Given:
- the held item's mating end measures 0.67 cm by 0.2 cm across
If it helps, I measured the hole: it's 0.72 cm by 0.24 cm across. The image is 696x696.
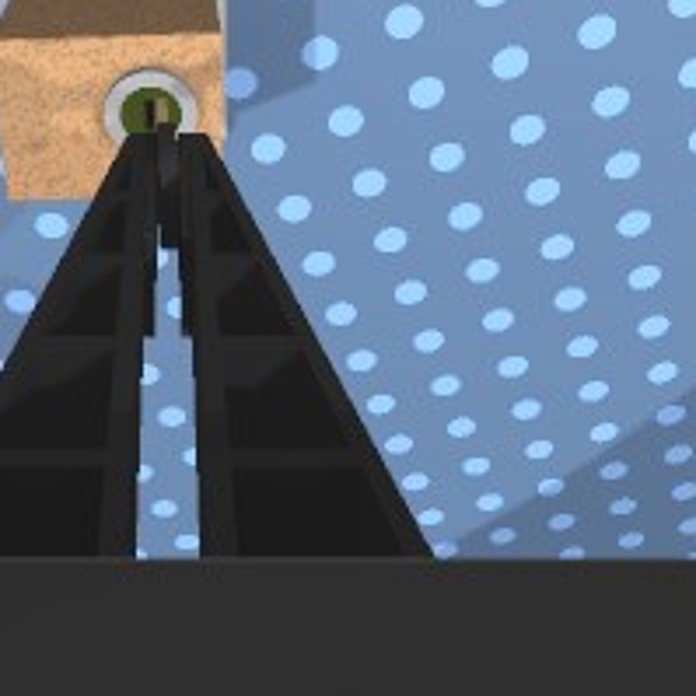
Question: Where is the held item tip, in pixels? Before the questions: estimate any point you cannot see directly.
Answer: (160, 102)
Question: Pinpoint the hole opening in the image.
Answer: (150, 115)
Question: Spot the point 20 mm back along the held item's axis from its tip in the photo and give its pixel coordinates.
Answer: (164, 152)
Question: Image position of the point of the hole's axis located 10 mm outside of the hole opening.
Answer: (149, 136)
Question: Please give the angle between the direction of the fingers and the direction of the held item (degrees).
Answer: 4
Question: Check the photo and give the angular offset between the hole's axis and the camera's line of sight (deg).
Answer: 25
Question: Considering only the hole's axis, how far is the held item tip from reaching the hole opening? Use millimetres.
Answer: 4.5 mm
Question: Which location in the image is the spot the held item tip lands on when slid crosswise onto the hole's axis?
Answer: (150, 124)
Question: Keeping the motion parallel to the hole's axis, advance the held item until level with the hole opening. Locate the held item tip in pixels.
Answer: (161, 93)
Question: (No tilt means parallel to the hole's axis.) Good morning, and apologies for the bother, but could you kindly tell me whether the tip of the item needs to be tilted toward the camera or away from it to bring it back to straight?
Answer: Away
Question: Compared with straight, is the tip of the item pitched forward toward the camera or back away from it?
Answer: The tip is pitched forward toward the camera.
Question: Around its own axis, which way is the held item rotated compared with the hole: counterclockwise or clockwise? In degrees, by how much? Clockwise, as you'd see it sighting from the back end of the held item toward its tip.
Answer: Hard to tell from this view: somewhere between 16° clockwise and 11° counterclockwise. A closer look or another angle would help.
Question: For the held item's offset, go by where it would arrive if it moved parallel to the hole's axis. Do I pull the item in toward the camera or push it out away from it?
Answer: Push it out away from the camera, 5.0 mm.
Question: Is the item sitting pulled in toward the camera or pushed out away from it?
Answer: Pulled in toward the camera, 5.0 mm.
